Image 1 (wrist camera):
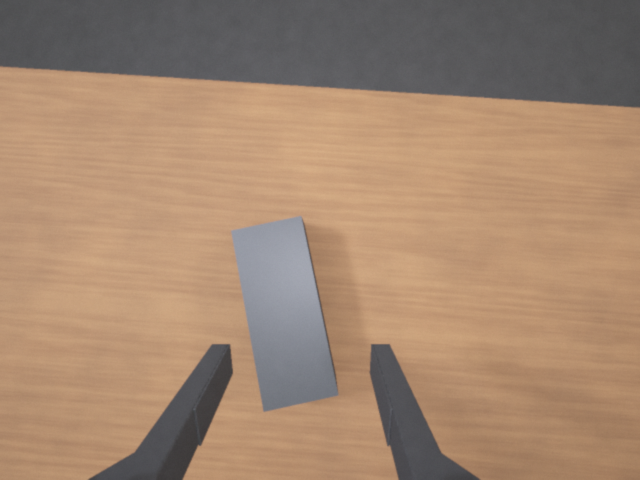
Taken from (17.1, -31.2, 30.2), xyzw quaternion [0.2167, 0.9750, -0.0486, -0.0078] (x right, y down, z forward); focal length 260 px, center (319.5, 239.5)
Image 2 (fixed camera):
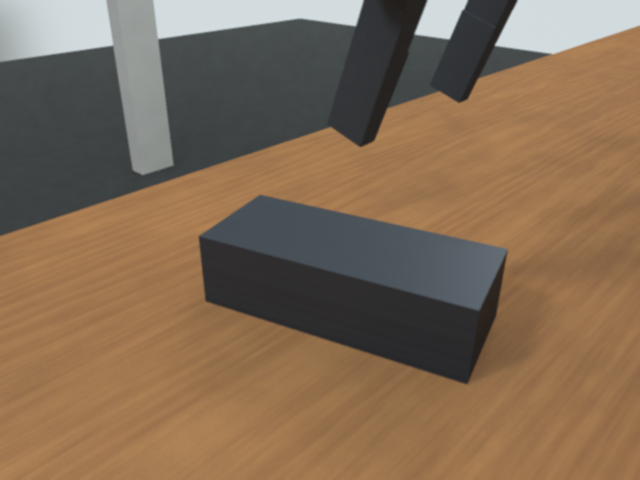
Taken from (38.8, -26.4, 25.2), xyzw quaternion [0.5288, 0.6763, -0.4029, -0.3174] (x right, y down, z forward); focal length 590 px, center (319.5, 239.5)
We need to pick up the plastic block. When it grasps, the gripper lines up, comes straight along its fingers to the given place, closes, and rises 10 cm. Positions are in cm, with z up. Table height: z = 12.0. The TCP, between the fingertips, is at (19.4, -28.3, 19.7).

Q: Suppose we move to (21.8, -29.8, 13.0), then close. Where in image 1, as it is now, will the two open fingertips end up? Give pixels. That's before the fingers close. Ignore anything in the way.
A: (223, 315) and (307, 315)

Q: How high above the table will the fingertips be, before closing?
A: 1.0 cm

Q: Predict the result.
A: A finger hits the plastic block on the way in.

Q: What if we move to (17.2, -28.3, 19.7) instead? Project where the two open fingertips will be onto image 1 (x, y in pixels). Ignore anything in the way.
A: (284, 333) and (421, 333)

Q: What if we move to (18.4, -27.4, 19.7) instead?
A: (264, 367) and (403, 367)

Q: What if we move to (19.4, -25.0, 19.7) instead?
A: (266, 441) and (408, 441)

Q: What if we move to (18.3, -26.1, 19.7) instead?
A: (279, 398) and (420, 398)

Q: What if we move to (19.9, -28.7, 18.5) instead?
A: (225, 344) and (349, 344)
